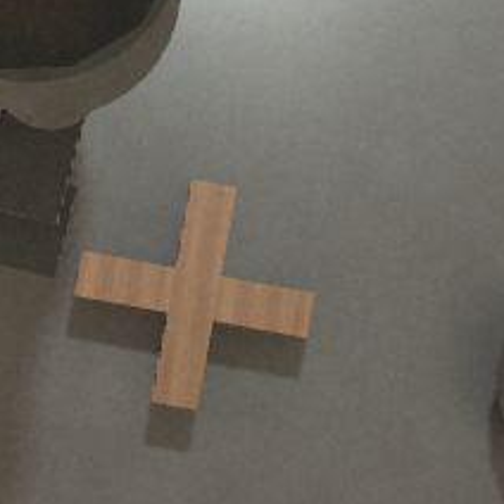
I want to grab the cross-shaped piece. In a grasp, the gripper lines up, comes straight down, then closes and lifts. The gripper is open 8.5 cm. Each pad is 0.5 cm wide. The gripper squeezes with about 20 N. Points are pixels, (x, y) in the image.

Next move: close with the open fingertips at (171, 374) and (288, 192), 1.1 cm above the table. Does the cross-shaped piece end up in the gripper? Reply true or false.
false
